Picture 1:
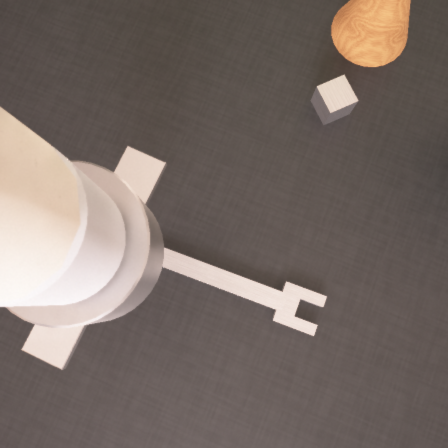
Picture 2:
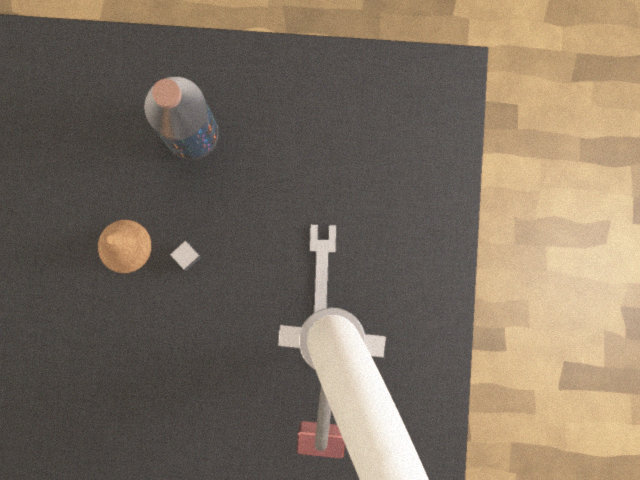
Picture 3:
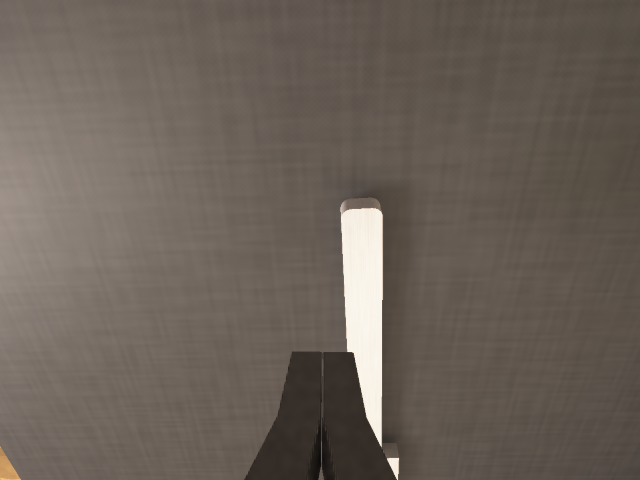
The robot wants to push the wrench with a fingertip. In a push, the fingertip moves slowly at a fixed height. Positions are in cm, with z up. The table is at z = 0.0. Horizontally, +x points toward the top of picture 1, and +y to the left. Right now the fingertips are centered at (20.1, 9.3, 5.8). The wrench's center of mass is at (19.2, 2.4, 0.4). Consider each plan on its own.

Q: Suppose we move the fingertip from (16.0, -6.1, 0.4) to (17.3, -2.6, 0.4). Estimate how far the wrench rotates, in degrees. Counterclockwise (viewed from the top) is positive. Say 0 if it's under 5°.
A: 0

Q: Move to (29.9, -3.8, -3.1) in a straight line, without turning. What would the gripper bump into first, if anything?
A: The table

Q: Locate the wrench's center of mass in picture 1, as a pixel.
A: (224, 280)

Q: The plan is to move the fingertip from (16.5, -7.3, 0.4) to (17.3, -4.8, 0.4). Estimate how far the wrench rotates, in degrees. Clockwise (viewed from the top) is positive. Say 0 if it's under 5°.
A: 0
